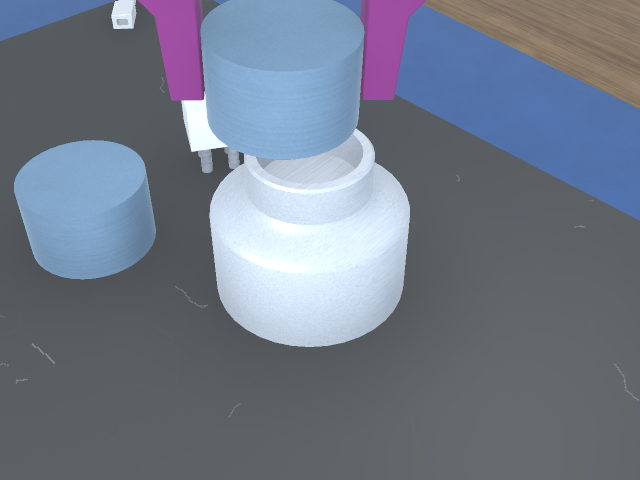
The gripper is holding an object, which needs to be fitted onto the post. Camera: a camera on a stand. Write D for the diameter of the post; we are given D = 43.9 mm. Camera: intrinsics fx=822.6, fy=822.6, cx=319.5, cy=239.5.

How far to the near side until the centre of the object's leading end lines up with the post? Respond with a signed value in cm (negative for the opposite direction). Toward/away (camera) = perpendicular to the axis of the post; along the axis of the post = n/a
-0.04

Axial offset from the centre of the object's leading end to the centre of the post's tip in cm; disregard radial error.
1.47 cm

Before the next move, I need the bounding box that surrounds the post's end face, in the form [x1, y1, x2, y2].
[246, 116, 372, 189]

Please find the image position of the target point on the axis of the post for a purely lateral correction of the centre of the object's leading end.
[309, 113]

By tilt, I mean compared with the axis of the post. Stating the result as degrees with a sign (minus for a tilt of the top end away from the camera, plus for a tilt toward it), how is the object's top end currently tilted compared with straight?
+2°

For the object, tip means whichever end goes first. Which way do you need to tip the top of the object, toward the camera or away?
away

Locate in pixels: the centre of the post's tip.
[309, 151]

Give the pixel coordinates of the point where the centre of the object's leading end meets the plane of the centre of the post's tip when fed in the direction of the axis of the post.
[284, 152]

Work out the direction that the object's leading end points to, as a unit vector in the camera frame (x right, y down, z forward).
[-0.03, 0.74, 0.68]

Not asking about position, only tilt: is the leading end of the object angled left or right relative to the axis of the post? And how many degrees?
left, 1 deg

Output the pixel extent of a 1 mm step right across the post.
3.0

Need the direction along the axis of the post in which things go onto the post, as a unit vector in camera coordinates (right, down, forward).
[0.00, 0.75, 0.66]

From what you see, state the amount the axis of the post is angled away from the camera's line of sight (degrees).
55 deg

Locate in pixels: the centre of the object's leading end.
[283, 114]

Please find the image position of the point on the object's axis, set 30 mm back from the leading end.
[282, 30]
